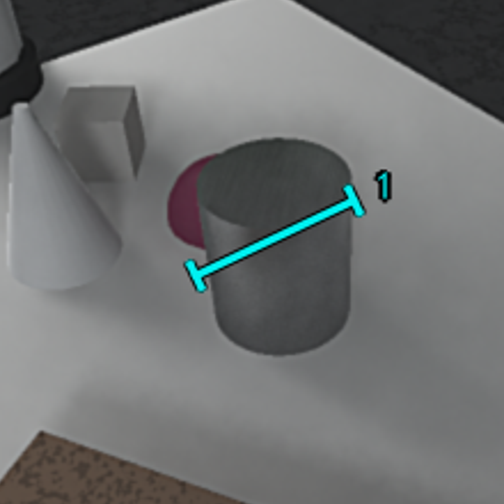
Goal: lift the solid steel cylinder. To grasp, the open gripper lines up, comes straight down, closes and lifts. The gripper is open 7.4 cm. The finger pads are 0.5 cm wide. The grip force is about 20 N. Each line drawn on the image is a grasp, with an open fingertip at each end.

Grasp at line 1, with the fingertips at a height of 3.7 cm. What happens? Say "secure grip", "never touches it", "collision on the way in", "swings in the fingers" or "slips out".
secure grip
